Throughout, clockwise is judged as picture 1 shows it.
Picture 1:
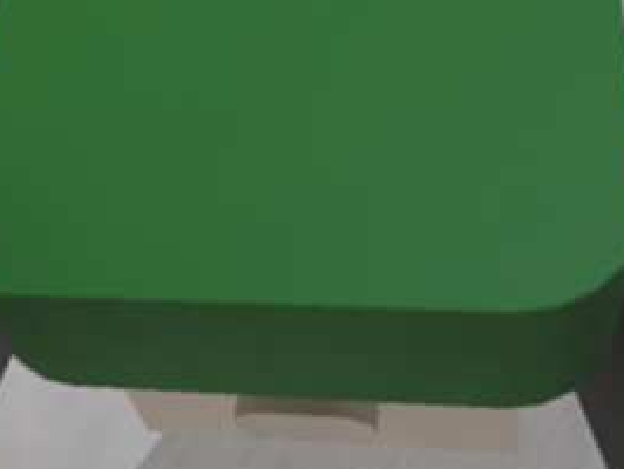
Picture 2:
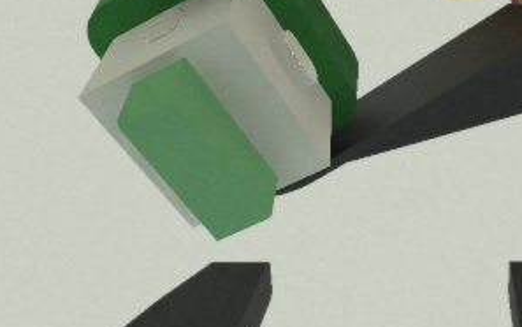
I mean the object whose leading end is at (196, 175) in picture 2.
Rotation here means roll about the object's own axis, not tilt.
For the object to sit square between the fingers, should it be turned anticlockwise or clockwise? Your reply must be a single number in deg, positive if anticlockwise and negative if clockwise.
5
